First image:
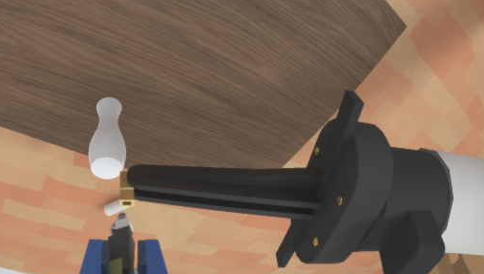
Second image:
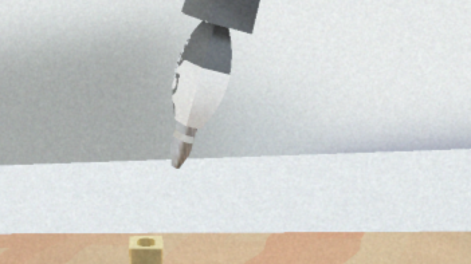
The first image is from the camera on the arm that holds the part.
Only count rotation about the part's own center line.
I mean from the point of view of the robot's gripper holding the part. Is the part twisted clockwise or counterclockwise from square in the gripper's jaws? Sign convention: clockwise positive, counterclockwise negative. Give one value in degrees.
-20
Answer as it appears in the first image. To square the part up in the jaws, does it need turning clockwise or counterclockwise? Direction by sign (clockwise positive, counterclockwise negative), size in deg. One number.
20
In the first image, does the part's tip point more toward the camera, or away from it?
Away
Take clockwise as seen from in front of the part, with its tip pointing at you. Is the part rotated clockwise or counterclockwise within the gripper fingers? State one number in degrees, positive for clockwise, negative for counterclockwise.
20
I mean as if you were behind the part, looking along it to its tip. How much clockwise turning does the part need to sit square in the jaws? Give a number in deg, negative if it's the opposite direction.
20
